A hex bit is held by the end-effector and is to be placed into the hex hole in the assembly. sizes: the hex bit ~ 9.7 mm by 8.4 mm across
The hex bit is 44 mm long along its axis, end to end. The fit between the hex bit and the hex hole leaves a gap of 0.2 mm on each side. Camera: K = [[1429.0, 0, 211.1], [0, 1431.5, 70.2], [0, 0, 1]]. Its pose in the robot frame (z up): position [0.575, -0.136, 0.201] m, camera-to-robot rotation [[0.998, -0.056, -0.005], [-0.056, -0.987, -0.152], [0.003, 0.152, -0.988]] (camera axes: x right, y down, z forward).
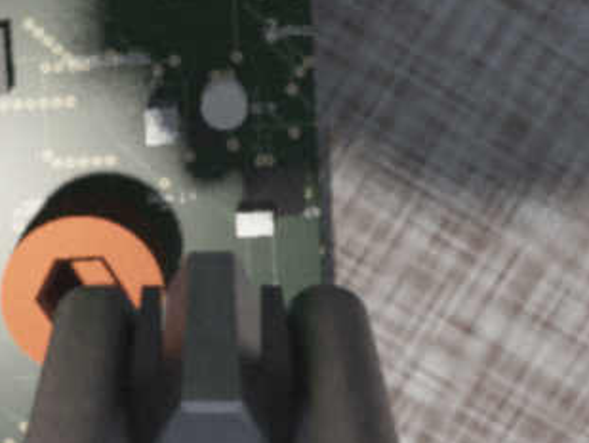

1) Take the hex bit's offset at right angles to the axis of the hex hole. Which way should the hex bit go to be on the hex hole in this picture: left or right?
left
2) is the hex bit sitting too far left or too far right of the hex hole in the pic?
too far right
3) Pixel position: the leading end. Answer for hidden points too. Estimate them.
[211, 286]
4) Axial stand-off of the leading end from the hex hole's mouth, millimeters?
23.0 mm
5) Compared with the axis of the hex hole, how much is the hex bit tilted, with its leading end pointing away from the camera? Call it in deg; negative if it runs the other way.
-1
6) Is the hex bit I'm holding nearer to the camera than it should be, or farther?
It's nearer than it should be.
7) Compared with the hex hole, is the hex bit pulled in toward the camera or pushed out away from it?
Pulled in
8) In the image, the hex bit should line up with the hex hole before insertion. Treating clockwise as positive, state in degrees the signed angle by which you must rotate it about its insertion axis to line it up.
-3°
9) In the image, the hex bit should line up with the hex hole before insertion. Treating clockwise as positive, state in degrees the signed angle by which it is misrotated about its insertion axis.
+3°
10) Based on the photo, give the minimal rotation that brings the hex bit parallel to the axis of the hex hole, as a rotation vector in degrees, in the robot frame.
[0, 0, 0]
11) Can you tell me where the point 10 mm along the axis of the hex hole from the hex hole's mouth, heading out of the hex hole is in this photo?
[74, 322]
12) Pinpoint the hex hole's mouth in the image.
[81, 297]
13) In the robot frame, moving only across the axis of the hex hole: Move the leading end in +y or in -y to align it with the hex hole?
-y
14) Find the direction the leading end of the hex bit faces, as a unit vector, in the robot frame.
[0.00, 0.01, -1.00]
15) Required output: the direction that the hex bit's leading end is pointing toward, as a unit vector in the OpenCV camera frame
[0.00, -0.16, 0.99]
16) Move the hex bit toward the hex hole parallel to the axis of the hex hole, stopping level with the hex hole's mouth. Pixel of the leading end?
[211, 231]
